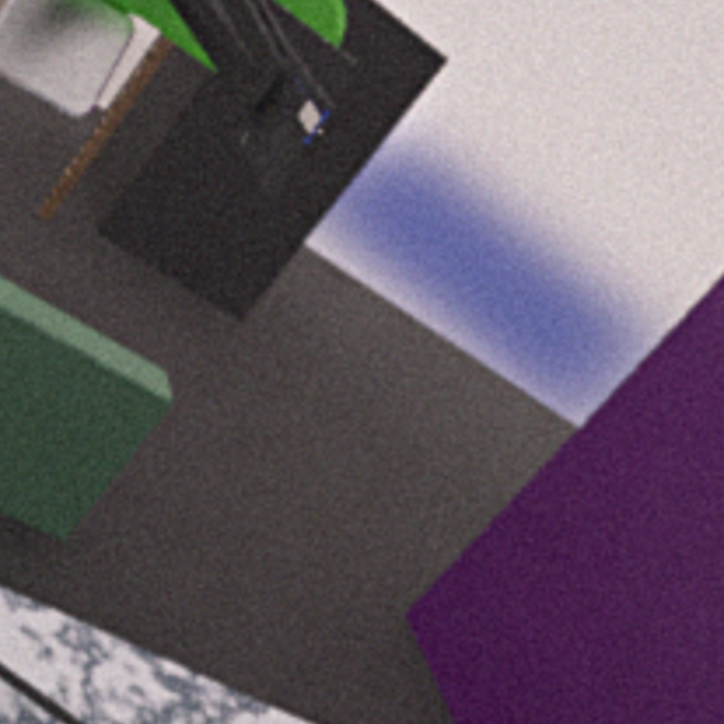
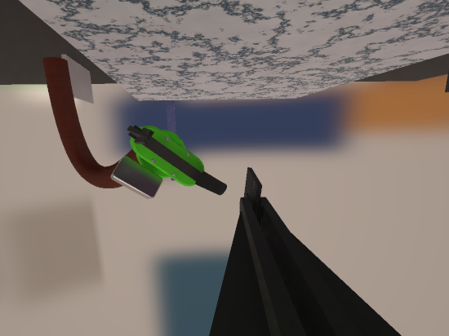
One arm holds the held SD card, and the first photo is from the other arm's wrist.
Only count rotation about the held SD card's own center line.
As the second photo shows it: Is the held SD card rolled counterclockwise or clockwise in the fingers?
Clockwise
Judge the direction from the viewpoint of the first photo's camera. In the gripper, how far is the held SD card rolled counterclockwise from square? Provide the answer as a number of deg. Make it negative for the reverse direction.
+6
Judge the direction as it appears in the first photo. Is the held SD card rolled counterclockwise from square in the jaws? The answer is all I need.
Yes
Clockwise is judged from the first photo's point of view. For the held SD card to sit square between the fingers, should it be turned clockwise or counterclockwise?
Clockwise
